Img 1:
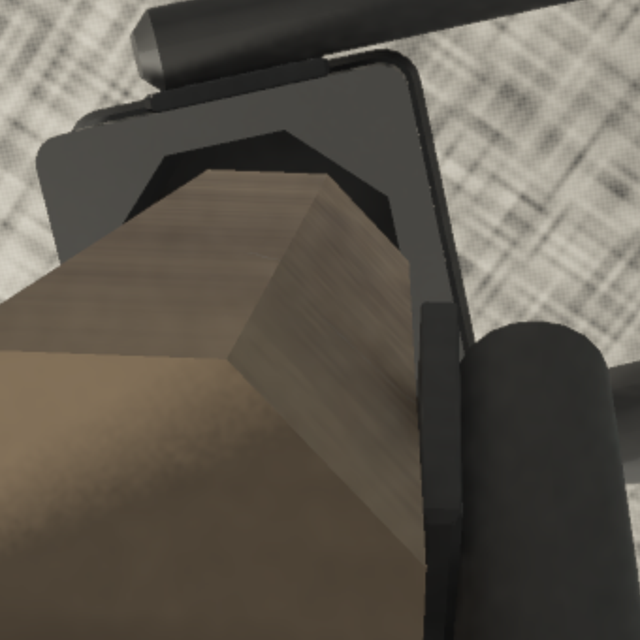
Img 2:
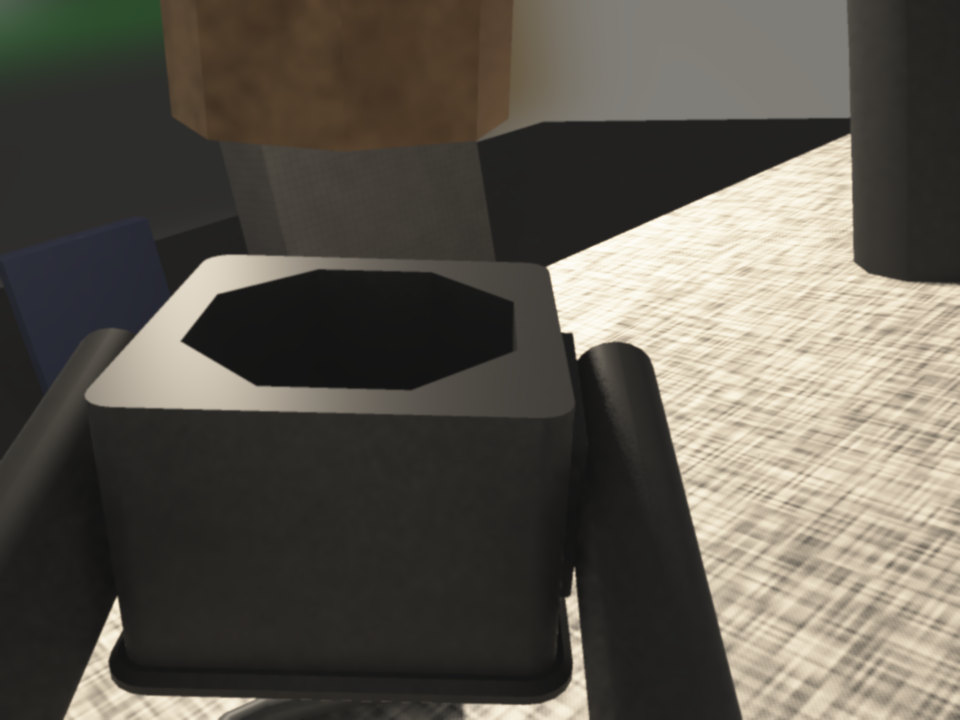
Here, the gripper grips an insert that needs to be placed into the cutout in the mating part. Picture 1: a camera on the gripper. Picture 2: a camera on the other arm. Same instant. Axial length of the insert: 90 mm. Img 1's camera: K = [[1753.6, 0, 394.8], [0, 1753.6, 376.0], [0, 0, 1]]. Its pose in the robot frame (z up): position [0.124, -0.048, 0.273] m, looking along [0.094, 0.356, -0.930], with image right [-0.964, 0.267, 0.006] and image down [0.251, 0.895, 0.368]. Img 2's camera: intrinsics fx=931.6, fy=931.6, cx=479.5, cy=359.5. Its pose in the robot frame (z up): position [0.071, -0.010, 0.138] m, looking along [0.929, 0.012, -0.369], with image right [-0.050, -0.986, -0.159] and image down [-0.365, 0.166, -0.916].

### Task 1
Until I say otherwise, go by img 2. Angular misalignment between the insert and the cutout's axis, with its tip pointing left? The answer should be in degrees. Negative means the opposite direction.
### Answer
0.2

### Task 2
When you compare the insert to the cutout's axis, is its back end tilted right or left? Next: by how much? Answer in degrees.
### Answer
Right, 0.2 deg

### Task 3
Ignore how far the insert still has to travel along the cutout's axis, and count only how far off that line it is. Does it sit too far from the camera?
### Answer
No.

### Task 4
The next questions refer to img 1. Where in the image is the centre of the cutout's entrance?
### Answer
(257, 287)

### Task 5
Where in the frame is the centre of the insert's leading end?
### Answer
(264, 314)

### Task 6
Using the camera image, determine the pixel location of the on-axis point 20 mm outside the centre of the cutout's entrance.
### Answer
(239, 319)

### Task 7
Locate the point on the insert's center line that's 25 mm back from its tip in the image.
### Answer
(238, 366)

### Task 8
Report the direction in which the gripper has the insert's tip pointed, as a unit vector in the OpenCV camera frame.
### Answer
[0.00, -0.18, 0.98]

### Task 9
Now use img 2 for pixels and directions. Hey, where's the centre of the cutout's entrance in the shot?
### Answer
(357, 320)

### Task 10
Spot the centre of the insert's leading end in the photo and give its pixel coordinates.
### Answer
(344, 117)

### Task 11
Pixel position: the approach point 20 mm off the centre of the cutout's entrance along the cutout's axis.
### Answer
(351, 90)

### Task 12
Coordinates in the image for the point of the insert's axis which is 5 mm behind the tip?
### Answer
(342, 52)

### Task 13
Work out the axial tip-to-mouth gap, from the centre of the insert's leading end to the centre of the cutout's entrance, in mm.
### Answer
18.2 mm

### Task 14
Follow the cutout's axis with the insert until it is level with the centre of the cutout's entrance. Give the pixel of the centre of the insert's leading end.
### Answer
(351, 328)

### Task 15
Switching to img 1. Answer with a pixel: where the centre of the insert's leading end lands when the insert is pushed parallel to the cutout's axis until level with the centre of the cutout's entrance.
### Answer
(278, 286)
